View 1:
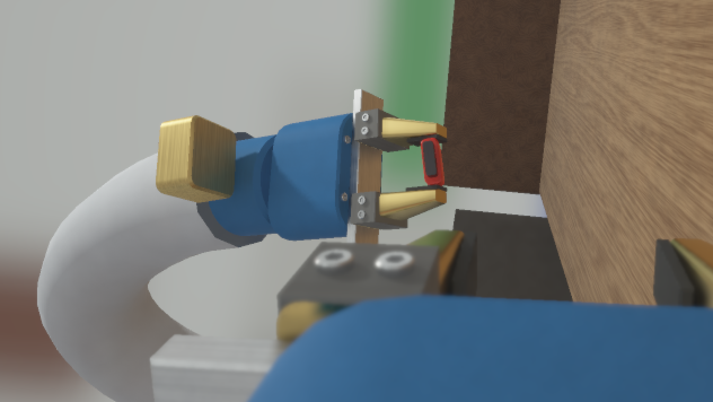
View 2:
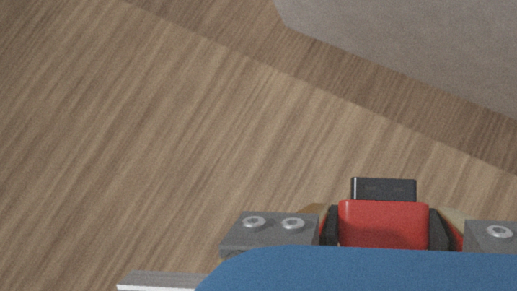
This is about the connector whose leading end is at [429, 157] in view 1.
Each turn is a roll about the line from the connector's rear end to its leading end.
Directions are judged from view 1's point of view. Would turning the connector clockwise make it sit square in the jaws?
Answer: Yes

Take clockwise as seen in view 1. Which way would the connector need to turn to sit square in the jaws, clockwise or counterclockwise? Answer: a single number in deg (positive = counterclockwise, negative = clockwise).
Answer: -7

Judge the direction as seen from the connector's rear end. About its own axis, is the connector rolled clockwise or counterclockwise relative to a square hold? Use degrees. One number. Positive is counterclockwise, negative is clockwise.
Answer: -7

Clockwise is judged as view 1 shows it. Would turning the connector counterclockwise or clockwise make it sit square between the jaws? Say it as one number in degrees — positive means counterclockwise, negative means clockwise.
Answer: -7

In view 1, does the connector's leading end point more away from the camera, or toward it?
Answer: Toward
